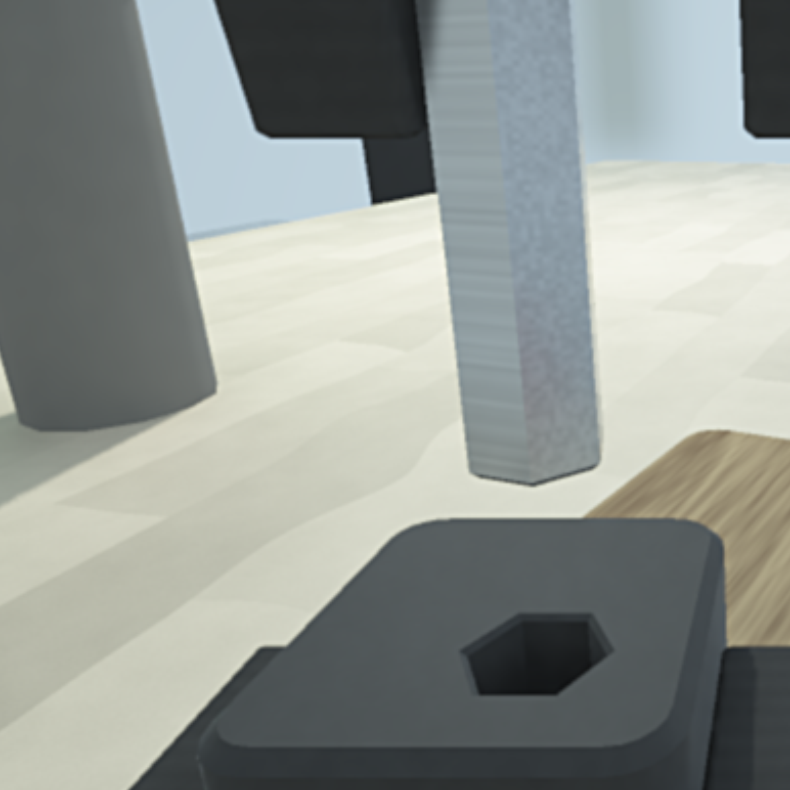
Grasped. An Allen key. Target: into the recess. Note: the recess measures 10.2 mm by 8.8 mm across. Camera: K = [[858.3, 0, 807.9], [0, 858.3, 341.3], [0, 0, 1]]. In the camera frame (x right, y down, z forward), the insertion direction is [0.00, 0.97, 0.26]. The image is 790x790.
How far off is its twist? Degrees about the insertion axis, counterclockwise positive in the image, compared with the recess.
-19.4
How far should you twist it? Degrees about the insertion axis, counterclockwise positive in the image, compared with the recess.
+19.4
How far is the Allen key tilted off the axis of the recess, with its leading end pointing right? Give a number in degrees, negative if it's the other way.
0.0
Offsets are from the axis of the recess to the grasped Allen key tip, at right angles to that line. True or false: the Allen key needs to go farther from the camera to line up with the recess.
True
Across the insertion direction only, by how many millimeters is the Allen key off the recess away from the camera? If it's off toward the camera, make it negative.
-1 mm
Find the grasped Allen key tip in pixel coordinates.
[540, 461]
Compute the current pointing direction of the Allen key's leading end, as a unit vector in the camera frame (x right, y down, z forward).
[0.00, 0.97, 0.26]
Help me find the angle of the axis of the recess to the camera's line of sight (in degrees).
56.6°
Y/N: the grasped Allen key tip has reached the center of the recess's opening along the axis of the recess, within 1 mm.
No
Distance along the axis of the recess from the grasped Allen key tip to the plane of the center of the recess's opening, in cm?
1.5 cm
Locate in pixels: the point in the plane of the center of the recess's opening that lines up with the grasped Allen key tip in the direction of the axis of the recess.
[557, 654]
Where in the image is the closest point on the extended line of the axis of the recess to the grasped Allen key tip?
[518, 459]
